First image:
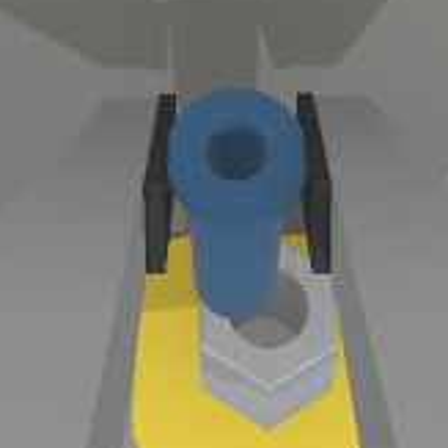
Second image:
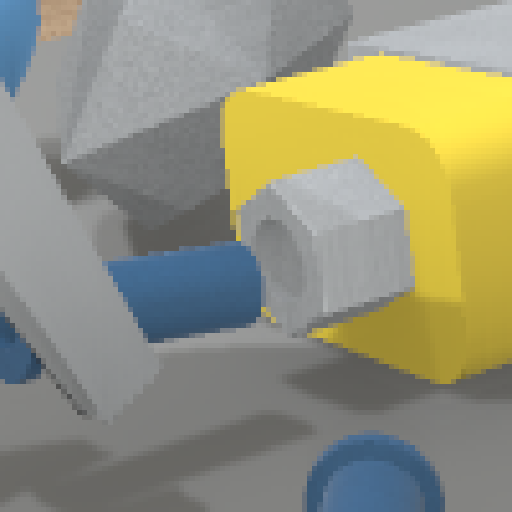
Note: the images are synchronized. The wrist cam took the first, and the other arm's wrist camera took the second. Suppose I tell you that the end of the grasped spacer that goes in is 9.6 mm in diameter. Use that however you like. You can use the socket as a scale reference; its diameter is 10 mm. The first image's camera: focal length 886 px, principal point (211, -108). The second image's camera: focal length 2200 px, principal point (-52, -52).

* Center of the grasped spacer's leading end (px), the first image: (235, 274)
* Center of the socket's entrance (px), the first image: (267, 305)
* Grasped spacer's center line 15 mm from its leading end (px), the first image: (236, 220)
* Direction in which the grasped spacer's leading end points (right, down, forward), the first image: [0.01, 0.69, 0.73]
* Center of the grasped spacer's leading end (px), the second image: (240, 283)
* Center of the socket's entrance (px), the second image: (278, 260)
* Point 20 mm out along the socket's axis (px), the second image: (131, 305)
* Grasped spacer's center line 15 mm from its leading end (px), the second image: (124, 303)
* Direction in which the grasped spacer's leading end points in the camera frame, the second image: [0.90, -0.08, 0.43]
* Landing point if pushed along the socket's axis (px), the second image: (298, 266)
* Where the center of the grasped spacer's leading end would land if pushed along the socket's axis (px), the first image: (235, 306)
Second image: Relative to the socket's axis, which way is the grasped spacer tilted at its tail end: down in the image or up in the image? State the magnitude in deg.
6° up
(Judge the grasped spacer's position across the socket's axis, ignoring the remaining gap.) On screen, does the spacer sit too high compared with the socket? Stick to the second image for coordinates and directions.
No
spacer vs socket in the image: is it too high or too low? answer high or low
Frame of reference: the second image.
low
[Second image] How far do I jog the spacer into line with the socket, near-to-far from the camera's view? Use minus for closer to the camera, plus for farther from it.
+3.7 mm
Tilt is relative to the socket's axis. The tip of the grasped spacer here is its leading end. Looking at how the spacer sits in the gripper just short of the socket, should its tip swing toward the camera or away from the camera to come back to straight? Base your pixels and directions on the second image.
Its tip should swing 2° toward the camera.
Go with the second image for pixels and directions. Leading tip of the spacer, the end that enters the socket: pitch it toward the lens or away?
Toward the lens
